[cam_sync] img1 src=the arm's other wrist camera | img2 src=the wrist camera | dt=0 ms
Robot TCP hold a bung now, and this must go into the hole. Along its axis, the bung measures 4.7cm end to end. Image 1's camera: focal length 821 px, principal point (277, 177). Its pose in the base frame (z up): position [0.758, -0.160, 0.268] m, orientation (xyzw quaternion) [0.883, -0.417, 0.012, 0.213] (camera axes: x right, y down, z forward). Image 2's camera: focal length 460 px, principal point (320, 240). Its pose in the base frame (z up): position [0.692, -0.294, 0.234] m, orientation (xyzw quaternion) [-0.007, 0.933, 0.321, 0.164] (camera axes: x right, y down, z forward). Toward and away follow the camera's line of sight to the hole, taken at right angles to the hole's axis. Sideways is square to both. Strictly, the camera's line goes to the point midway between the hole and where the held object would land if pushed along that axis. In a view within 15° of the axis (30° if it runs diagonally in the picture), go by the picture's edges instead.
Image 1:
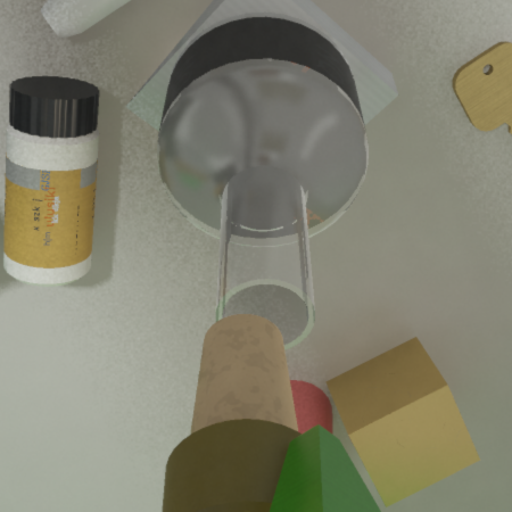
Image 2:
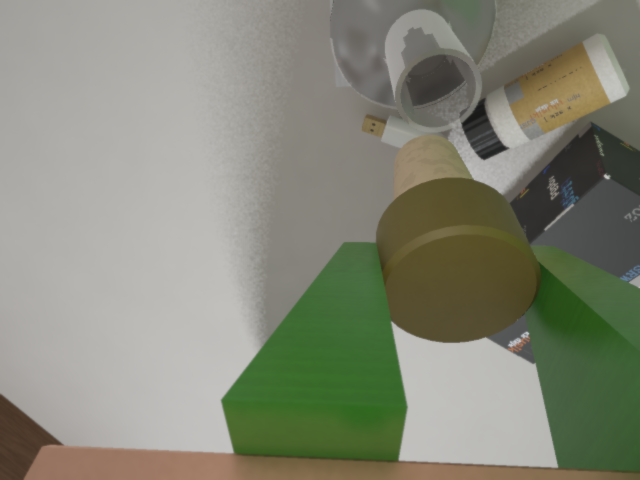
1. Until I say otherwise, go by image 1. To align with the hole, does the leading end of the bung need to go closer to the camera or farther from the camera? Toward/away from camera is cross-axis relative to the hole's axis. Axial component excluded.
Farther
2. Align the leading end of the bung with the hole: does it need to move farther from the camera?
Yes
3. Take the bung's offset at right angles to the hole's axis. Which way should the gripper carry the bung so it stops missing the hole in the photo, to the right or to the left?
It should carry it to the right.
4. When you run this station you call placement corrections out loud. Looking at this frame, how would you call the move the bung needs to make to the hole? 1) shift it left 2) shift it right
2
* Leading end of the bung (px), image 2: (426, 164)
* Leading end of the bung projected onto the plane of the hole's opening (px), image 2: (417, 131)
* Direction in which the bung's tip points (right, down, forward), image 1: [-0.04, -0.55, 0.84]
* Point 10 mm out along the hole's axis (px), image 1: (265, 349)
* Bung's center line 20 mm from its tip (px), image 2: (437, 208)
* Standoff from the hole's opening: 0.019 m
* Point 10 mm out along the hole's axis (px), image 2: (443, 106)
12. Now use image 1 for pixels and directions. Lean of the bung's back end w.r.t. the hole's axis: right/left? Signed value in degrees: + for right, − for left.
1
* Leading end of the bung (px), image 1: (243, 343)
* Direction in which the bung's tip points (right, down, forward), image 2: [0.07, -0.60, 0.80]
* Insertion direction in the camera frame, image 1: [-0.02, -0.55, 0.84]
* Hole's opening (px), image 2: (437, 92)
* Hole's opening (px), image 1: (265, 317)
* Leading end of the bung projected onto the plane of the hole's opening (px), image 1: (244, 280)
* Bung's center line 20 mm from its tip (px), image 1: (244, 423)
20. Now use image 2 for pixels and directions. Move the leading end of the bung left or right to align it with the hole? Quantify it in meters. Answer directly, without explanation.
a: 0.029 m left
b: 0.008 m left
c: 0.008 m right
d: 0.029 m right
c
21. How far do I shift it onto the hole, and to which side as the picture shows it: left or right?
8 mm to the right
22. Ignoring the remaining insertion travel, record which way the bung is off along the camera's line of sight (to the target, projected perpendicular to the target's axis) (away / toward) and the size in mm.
Away, 9 mm
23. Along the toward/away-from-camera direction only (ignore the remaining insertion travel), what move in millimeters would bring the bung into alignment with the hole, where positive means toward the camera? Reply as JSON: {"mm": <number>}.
{"mm": 9}
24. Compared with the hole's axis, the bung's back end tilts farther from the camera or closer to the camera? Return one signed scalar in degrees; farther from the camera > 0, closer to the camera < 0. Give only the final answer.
-1
